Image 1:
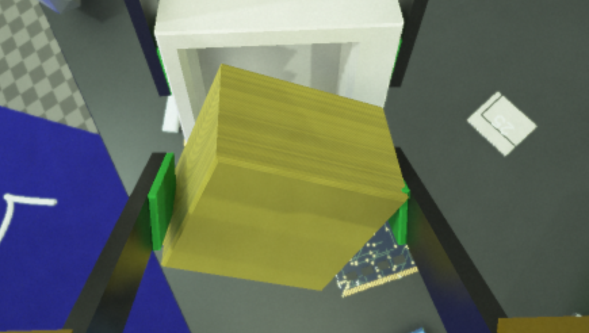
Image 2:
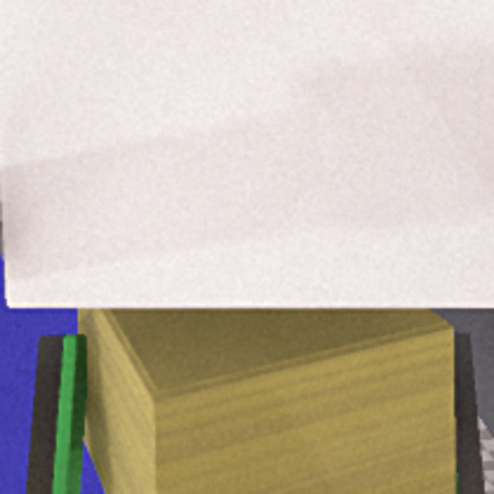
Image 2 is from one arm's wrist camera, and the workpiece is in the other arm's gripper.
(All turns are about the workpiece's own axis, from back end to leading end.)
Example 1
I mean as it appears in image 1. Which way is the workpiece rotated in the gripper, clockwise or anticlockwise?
Clockwise
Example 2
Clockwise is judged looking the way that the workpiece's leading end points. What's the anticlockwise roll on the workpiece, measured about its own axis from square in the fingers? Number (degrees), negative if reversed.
-22
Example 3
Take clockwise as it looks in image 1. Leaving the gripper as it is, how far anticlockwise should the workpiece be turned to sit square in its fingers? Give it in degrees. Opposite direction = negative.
+22
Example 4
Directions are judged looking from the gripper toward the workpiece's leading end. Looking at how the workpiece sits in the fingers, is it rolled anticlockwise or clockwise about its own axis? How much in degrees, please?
Clockwise, 22°
